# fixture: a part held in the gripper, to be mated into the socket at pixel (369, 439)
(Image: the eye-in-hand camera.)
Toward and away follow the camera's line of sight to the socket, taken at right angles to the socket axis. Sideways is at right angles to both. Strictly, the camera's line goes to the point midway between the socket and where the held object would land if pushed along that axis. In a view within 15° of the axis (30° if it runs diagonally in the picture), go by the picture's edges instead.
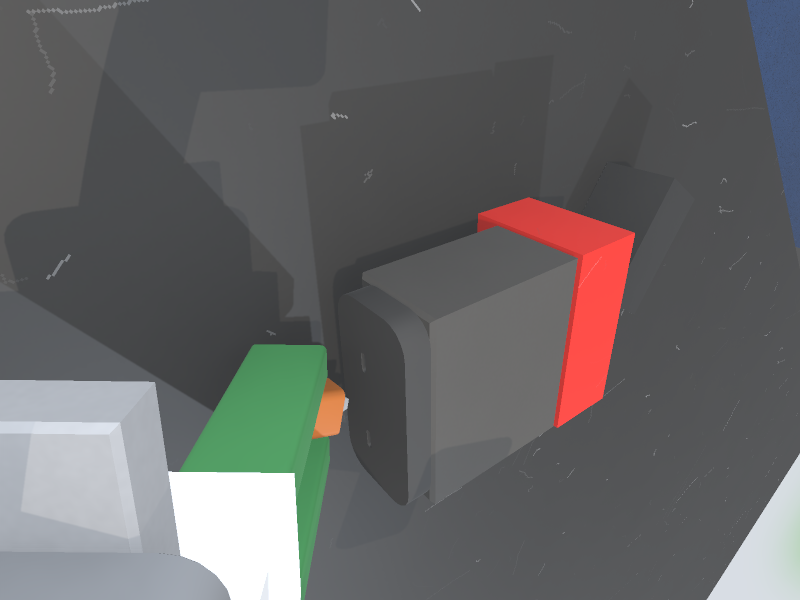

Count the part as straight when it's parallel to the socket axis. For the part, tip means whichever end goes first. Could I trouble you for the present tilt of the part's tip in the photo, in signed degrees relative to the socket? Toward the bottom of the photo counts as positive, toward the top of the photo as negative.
+14°
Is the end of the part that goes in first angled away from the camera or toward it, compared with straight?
away
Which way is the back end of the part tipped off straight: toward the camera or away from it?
The back end is tipped toward the camera.
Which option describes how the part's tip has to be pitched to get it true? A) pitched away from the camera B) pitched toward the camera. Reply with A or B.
B
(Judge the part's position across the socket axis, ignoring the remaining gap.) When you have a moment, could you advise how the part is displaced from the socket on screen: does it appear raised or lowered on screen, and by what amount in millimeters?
Raised, 10 mm
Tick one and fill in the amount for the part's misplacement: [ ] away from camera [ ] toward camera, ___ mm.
Away from camera, 1 mm
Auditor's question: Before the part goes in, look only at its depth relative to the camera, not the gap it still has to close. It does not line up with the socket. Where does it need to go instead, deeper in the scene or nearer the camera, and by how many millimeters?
Nearer the camera, 1 mm
